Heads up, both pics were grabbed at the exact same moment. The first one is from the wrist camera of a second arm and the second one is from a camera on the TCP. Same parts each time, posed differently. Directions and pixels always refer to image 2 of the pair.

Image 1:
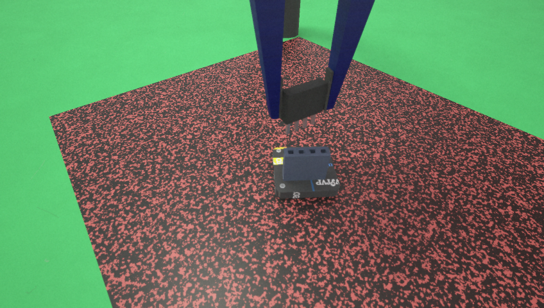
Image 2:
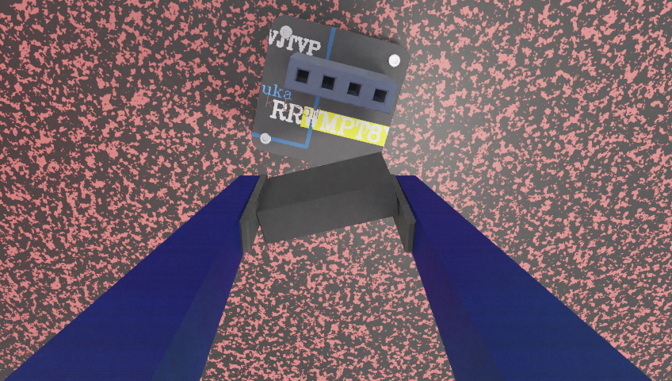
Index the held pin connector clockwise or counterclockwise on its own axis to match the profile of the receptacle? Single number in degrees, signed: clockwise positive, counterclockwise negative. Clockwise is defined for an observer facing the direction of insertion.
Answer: 28
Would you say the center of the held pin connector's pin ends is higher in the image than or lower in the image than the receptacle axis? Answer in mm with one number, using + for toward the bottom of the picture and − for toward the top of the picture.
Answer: 24.3
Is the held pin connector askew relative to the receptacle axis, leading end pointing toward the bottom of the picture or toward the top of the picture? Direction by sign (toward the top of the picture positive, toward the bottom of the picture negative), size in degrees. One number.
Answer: 0
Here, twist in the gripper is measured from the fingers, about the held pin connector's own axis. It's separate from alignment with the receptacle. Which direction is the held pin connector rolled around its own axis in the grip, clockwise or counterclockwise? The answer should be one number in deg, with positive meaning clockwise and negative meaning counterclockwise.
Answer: -14
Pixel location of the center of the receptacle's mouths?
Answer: (341, 86)
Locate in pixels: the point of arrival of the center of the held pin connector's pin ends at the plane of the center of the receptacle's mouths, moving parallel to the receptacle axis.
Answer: (327, 164)

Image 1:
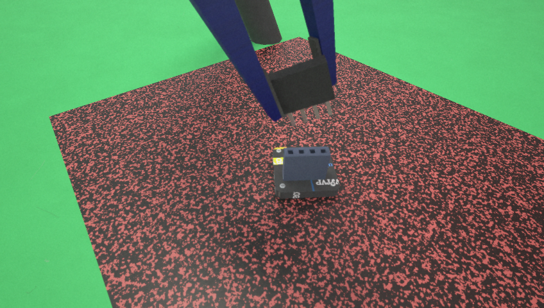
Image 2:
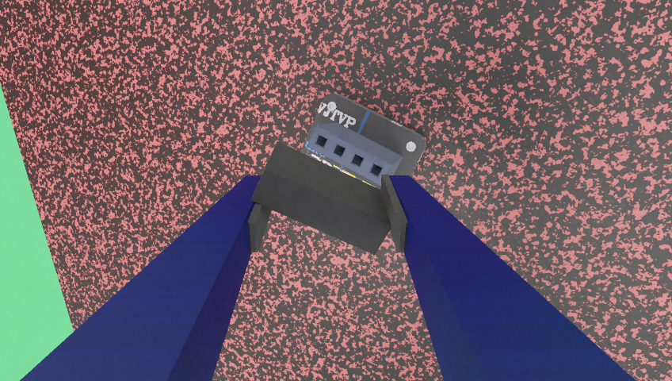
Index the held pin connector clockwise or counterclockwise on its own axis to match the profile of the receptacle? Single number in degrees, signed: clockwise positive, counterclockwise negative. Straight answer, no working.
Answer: -3
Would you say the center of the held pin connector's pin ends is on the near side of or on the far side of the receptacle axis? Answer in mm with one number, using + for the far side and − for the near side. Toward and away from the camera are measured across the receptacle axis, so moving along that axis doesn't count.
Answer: 0.0
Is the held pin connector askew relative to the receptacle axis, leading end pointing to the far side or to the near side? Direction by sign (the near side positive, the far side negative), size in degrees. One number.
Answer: -13
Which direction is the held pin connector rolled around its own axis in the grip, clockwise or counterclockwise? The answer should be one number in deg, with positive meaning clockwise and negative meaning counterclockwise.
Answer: 26
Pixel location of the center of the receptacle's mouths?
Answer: (347, 155)
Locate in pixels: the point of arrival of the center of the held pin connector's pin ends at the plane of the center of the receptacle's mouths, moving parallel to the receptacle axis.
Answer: (348, 155)

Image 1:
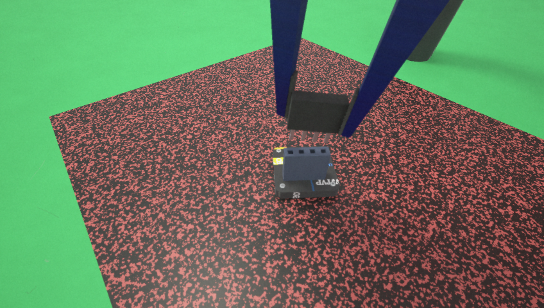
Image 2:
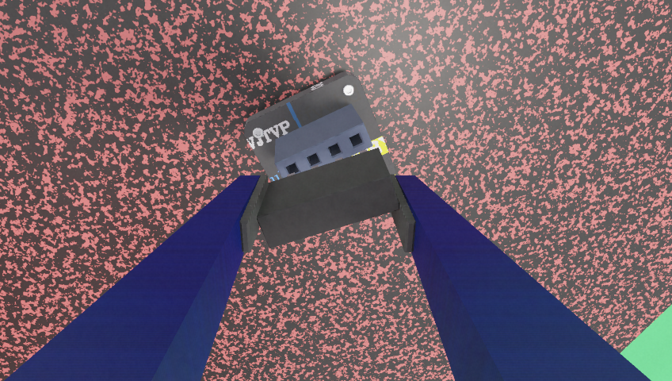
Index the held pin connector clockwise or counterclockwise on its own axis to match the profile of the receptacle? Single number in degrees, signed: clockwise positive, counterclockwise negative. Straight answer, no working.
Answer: -6
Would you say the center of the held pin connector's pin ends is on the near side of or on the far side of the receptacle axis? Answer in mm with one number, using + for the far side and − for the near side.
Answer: -0.5
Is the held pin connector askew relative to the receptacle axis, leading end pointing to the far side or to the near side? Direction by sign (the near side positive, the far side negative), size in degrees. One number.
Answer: -5
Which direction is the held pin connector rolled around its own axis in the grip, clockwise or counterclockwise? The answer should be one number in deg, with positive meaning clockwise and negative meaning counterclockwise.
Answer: -19
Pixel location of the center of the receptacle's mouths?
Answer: (324, 155)
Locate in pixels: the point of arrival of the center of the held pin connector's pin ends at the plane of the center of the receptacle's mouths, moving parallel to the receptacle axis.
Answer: (324, 153)

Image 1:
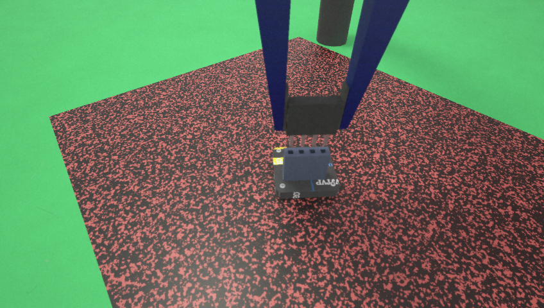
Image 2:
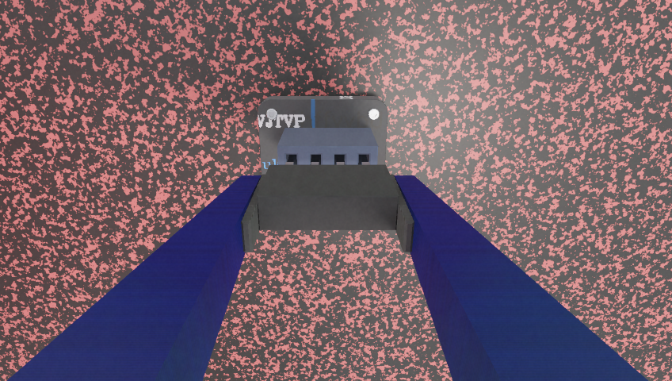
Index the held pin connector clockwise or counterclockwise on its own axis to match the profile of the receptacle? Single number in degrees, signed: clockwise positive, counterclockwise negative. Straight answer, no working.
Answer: 0
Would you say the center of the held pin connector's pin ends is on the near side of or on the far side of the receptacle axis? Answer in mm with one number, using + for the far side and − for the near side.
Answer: 0.0
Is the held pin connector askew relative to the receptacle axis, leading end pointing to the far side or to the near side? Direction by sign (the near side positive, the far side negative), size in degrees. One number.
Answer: 0
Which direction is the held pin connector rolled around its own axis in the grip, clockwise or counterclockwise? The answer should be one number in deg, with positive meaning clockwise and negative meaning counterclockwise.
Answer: 0
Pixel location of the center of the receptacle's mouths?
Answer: (327, 159)
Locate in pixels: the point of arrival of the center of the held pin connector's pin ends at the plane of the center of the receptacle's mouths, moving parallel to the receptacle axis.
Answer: (327, 159)
